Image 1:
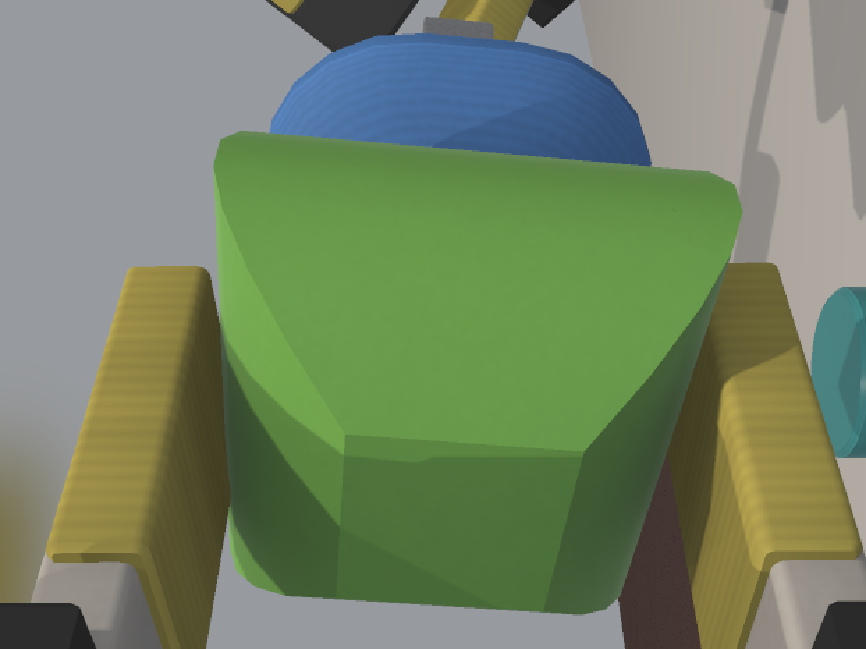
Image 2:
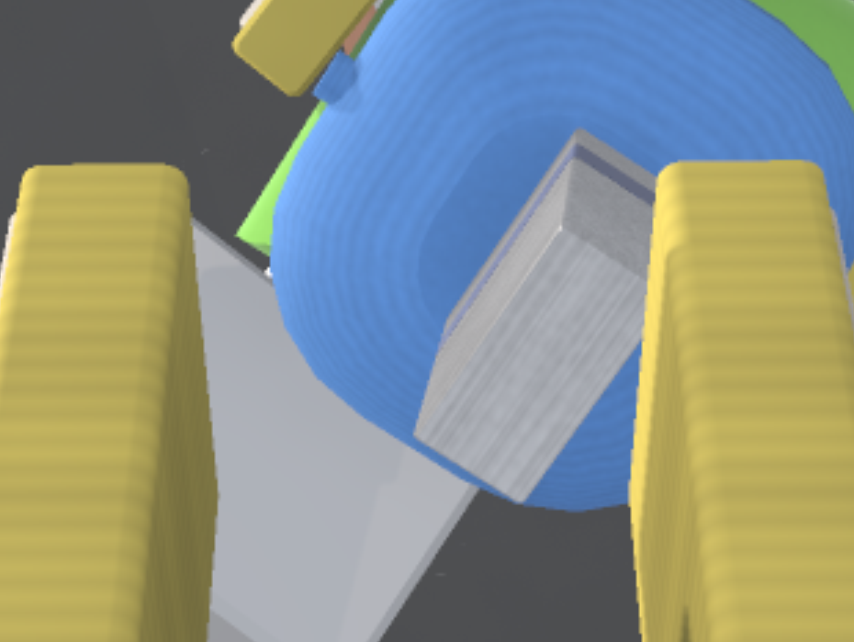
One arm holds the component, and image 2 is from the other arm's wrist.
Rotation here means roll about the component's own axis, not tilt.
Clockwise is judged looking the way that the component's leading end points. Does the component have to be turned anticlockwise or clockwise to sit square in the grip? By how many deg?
Anticlockwise, 6°
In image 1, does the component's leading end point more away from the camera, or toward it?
Away
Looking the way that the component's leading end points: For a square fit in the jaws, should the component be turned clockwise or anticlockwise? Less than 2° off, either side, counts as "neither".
Anticlockwise
